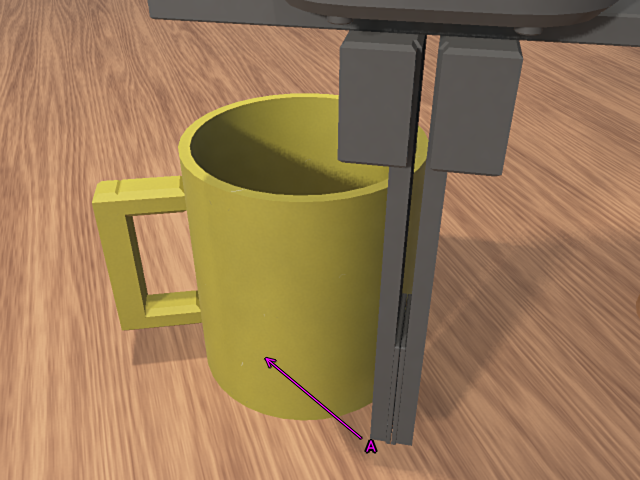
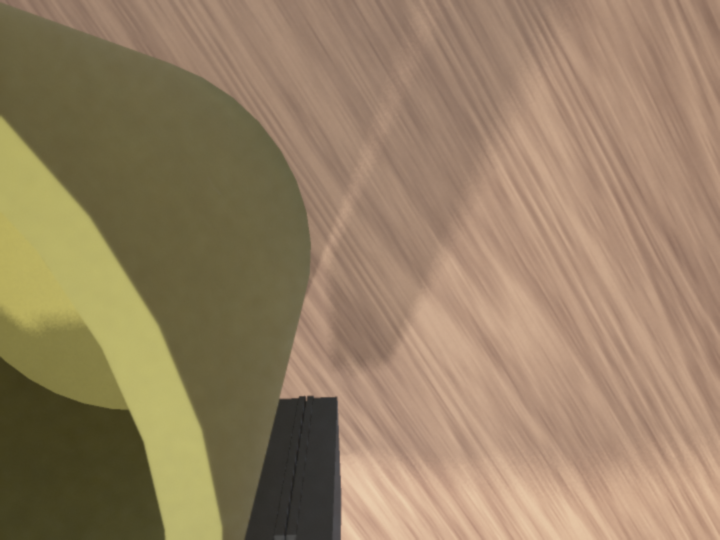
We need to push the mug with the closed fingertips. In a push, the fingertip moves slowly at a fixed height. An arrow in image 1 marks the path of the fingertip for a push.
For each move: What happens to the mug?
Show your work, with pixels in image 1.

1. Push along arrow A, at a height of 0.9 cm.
Center of mass: [289, 267]
Path: [360, 437] to [266, 358]
Looking along the push, its line passes 1.8 cm left of the center of mass.
Pushing on the left turns it clockwise.
Answer: It slides, and turns clockwise by about 25° (seen from above).
